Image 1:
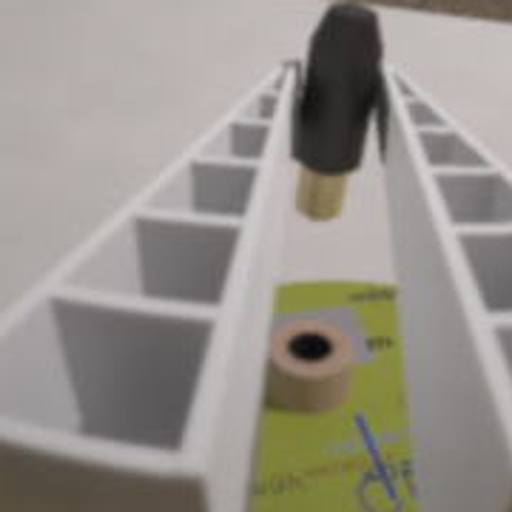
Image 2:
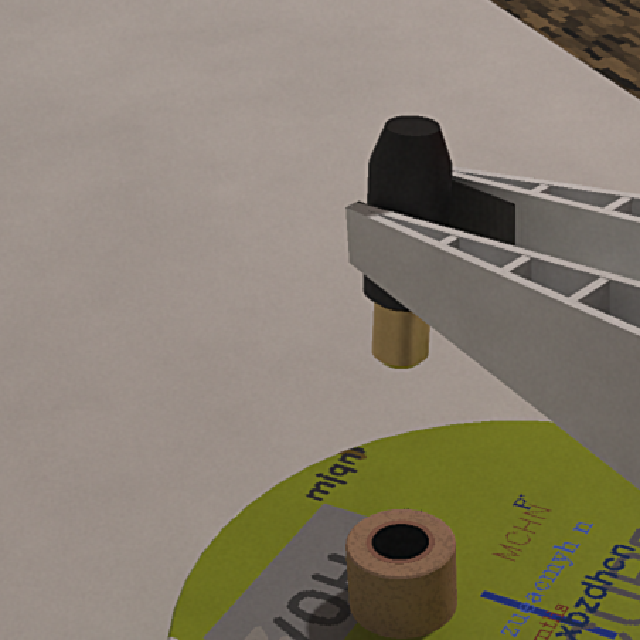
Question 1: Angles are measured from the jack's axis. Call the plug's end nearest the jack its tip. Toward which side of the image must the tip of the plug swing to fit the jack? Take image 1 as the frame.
Right

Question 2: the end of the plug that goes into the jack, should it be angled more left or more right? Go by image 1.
right

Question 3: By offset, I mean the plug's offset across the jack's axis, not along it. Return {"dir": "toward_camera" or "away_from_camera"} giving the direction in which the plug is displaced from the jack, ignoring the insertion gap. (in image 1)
{"dir": "toward_camera"}

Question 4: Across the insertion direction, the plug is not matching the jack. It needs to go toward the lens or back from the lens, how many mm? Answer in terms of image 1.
Back from the lens, 1.8 mm.

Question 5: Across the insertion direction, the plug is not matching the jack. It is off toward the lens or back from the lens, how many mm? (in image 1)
Toward the lens, 1.8 mm.
